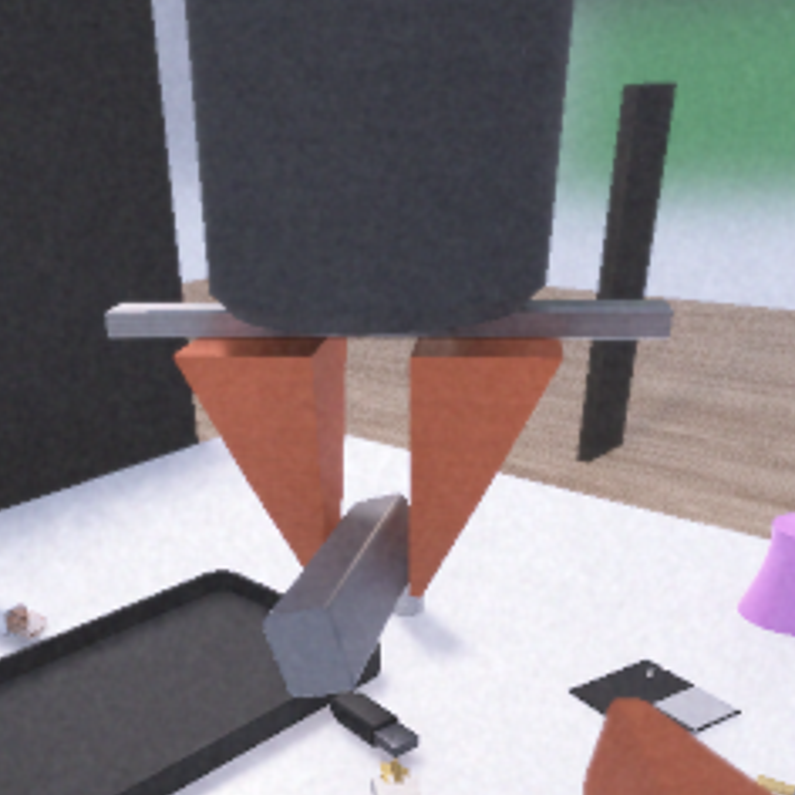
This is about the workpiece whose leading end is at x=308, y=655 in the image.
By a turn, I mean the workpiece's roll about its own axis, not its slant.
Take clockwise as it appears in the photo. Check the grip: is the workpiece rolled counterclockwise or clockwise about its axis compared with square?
Counterclockwise
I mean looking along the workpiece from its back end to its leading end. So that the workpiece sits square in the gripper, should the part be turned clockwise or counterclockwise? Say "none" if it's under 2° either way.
Counterclockwise
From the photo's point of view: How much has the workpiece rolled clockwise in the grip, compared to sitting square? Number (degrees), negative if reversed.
-17.6
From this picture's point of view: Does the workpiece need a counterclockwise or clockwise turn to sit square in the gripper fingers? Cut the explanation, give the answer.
Clockwise
